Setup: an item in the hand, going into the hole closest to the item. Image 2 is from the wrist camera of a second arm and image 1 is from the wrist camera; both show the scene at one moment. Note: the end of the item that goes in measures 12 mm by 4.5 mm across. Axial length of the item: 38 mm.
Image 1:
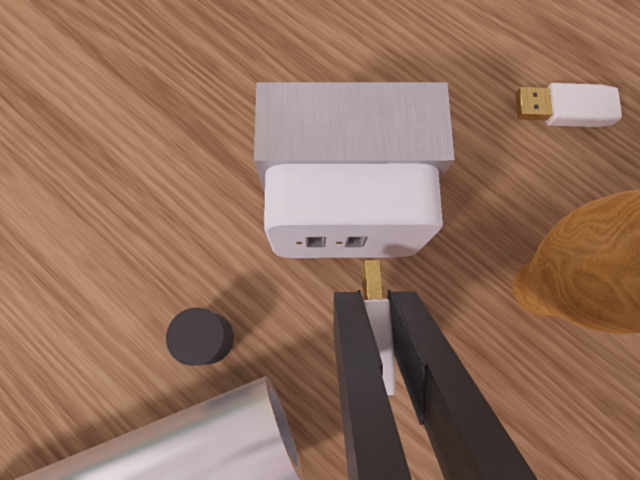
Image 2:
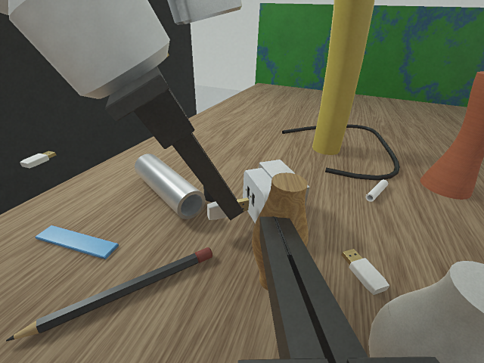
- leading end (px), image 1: (369, 264)
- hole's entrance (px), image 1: (355, 242)
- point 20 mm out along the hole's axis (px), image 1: (357, 306)
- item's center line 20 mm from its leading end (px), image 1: (375, 330)
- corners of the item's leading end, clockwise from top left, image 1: (364, 259), (379, 259), (374, 267), (360, 268)
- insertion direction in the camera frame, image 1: [-0.01, -0.97, 0.25]
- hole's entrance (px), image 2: (253, 199)
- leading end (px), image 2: (247, 203)
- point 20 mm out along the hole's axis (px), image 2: (233, 203)
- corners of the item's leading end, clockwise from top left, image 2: (247, 197), (249, 200), (248, 210), (246, 207)
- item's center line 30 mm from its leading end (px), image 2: (216, 210)
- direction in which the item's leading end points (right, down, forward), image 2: [0.91, -0.17, 0.37]
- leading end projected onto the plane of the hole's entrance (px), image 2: (254, 202)
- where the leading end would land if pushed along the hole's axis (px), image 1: (369, 242)

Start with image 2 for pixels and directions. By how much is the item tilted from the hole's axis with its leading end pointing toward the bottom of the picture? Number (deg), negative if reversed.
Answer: 0

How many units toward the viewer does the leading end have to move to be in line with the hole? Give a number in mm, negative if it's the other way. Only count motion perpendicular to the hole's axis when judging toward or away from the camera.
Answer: -3.0

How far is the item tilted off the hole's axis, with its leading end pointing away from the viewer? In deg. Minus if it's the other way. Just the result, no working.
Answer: +3

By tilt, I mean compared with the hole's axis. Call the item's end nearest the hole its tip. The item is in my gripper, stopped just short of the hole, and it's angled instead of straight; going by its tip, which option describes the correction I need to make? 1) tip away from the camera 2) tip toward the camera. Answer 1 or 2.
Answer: 2

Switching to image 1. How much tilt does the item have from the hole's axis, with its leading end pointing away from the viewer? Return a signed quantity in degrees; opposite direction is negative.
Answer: +1

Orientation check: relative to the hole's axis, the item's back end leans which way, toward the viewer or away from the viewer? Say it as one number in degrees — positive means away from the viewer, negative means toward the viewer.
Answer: -1

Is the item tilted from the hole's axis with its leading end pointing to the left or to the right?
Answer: left

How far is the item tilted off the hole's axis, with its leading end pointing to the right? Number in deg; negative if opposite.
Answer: -2
